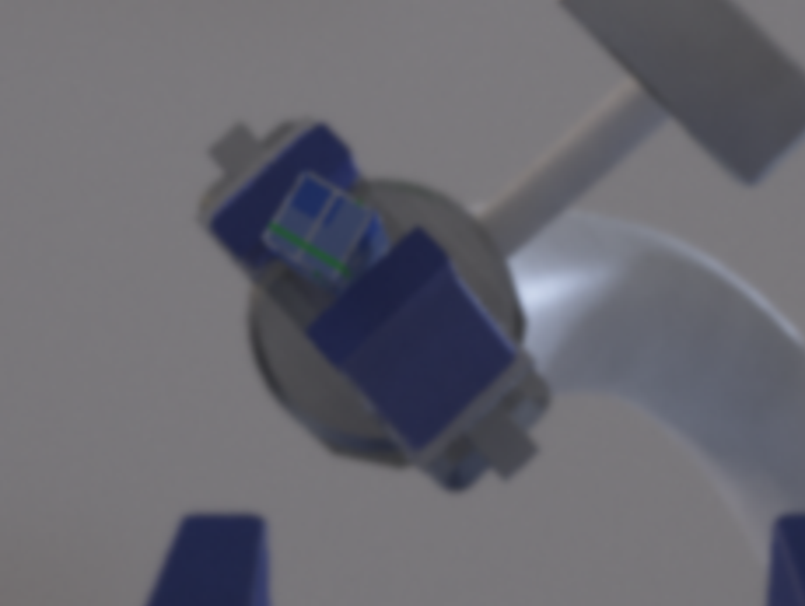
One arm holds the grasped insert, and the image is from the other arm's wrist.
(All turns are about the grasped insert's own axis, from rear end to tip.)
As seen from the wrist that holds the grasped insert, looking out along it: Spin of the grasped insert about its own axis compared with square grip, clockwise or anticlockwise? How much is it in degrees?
17° clockwise
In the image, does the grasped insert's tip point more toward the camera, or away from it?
toward
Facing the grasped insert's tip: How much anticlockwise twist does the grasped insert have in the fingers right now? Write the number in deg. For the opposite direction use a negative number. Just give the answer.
17
